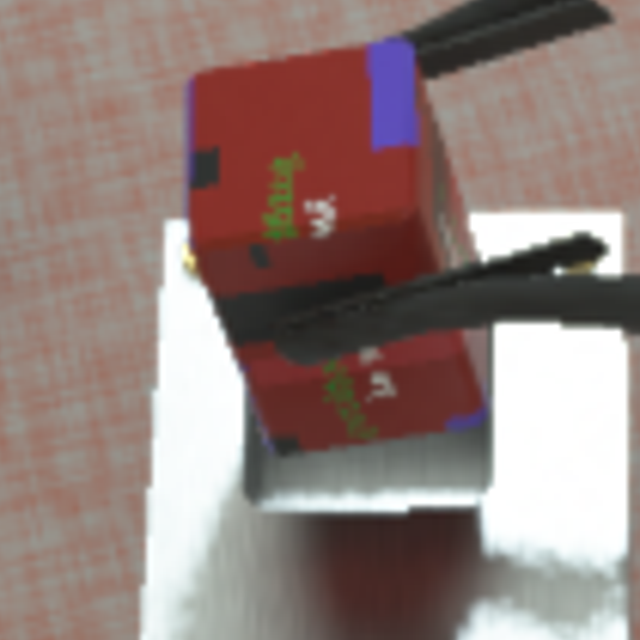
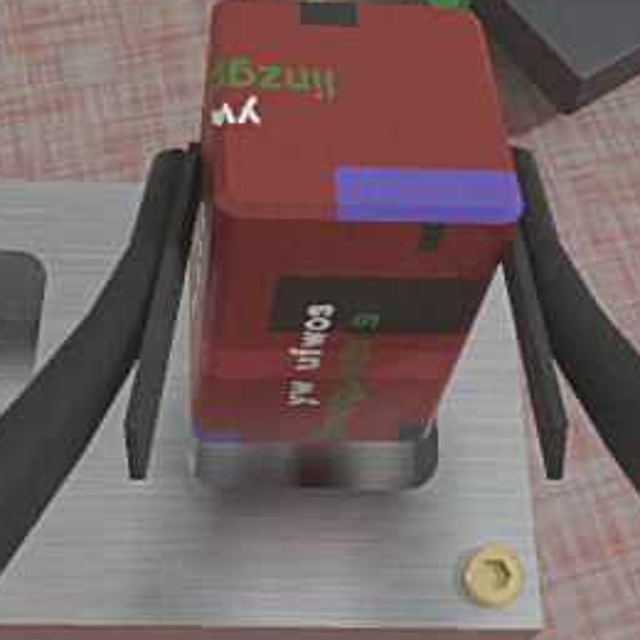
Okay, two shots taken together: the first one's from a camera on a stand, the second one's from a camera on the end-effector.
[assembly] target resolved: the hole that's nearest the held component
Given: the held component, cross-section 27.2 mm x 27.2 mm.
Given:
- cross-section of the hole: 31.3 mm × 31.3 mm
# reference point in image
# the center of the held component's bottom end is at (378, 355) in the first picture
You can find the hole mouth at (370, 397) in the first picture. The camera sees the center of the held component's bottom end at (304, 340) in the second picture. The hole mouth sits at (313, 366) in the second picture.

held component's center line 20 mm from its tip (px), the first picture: (342, 257)
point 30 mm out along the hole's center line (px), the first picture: (353, 268)
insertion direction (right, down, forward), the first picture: [-0.01, 0.60, 0.80]
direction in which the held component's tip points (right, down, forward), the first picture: [0.14, 0.65, 0.74]
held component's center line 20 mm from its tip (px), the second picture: (327, 241)
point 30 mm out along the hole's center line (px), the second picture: (325, 261)
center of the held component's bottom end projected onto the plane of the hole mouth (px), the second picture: (300, 379)
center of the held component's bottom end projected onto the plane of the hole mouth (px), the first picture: (385, 408)

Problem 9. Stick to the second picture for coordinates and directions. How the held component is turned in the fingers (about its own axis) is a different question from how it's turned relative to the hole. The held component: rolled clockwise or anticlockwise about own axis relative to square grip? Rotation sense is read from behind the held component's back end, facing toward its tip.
anticlockwise

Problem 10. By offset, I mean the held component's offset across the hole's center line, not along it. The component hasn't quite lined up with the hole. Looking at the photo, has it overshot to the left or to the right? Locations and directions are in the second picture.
It has overshot to the left.

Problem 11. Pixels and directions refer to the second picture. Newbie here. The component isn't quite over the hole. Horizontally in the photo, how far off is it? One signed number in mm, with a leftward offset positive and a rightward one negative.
+1 mm

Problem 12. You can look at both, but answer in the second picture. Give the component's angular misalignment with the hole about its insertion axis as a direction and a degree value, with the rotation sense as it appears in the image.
anticlockwise 3.4 deg

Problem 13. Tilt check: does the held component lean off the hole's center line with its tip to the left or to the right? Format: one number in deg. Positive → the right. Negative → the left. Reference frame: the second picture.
-4.0

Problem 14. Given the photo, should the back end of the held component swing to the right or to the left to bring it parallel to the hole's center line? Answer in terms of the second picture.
left

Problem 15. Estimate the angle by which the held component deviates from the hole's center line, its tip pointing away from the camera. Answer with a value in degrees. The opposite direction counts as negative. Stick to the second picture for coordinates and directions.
-9.1

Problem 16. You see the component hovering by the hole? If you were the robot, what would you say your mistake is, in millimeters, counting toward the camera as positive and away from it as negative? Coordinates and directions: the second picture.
+2 mm

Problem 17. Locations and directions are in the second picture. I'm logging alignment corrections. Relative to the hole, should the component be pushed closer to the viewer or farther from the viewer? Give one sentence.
It should be pushed farther from the viewer.

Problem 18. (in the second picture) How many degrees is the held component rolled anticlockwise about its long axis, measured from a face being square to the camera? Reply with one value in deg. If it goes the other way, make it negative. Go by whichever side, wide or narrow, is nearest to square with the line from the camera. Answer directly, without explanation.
15.0

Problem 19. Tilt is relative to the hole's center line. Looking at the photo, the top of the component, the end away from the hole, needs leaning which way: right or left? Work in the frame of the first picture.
right
